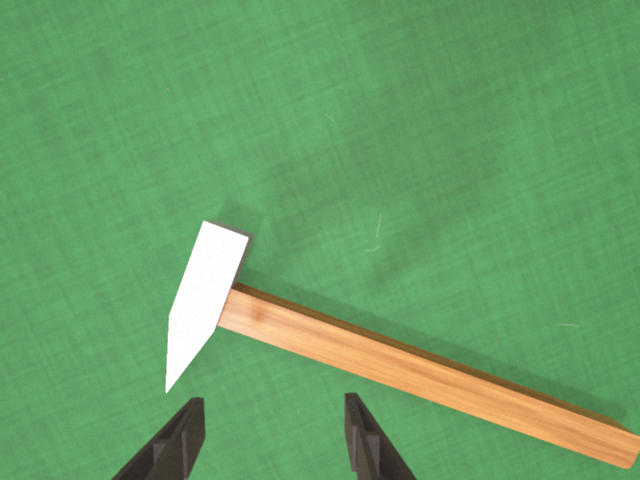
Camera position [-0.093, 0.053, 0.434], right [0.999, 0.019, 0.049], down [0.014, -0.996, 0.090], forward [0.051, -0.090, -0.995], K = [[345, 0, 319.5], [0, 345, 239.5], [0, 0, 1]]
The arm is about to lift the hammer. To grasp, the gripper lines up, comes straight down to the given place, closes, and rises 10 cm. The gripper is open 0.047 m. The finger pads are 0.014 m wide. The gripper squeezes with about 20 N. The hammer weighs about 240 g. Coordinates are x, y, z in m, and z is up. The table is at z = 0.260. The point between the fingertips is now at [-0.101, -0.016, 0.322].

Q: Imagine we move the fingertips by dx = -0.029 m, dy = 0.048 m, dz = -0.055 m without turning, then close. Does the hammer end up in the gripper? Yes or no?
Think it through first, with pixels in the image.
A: Open fingertips: [174, 253] and [273, 252]
Their height above the table: 0.007 m
Way in: clear.
The fingers overlap it by 0.014 m from their tips.
Width at the pads: 0.027 m
Once gripped, the pads press on it head-on.
Weight: about 240 g
Center of mass: [245, 305], 0.027 m horizontally from the middle of where it's gripped
The pads can hold that.
Answer: Yes

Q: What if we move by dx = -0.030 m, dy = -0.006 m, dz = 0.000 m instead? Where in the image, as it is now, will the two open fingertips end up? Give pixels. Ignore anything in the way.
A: [114, 434] and [256, 429]

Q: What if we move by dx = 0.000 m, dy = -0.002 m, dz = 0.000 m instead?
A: [205, 423] and [344, 418]
